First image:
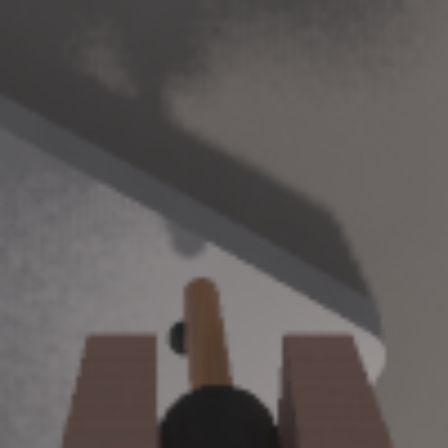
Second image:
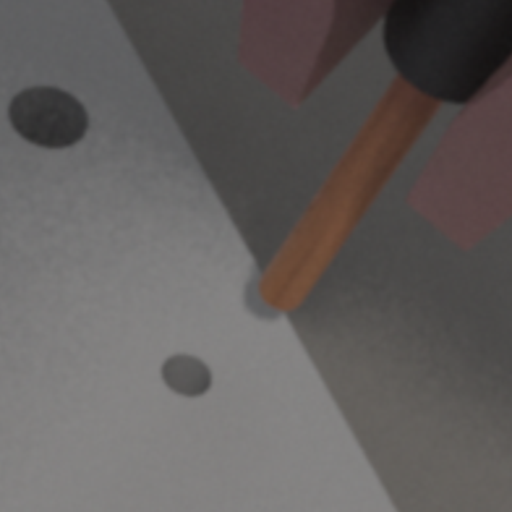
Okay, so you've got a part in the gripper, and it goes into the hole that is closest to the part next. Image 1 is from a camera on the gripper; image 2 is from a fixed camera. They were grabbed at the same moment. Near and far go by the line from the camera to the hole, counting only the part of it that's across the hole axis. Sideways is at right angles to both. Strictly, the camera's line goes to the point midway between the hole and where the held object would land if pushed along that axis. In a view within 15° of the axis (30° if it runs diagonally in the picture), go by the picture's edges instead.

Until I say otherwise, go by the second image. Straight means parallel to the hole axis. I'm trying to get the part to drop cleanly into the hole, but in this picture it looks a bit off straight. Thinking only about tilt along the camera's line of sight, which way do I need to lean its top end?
Away from the camera
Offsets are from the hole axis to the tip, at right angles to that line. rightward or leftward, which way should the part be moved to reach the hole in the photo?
leftward
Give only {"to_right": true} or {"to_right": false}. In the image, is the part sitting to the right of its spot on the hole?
{"to_right": true}
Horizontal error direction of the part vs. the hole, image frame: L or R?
R
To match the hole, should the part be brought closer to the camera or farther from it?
Closer
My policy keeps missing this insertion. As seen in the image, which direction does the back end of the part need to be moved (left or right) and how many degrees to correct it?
Left, 5 degrees
